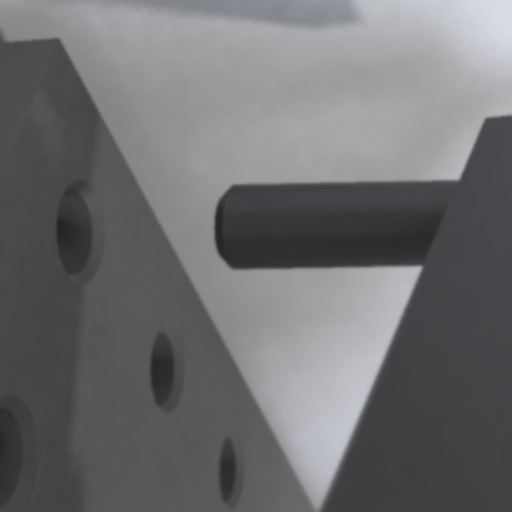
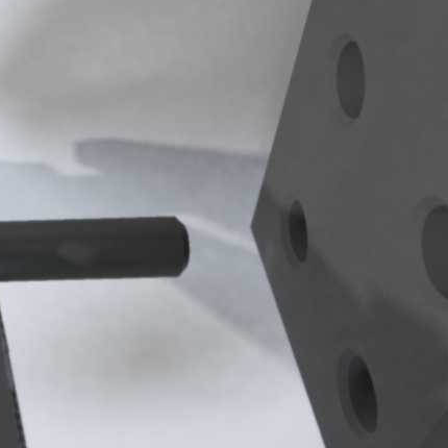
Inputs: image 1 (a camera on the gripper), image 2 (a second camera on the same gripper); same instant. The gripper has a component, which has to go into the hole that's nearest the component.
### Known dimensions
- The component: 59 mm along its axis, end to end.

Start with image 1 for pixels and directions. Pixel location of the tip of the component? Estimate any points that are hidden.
(223, 227)
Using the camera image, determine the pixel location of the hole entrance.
(81, 231)
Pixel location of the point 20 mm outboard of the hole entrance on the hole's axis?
(248, 220)
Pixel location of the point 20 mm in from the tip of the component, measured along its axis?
(395, 223)
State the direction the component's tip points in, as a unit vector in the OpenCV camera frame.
[-1.00, 0.02, 0.02]
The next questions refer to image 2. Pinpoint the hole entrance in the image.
(293, 231)
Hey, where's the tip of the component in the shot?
(183, 246)
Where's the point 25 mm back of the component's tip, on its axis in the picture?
(27, 250)
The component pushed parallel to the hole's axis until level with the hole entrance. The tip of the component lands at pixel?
(294, 238)
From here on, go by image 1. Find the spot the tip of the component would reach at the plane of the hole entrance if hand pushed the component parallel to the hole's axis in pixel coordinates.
(77, 236)
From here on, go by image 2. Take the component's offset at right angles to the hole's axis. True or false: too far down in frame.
True
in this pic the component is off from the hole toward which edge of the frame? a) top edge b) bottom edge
b
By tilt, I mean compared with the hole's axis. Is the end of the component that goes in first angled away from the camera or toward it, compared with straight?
away
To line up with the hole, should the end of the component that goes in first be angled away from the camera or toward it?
toward
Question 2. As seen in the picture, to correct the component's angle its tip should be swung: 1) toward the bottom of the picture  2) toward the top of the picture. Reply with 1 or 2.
2
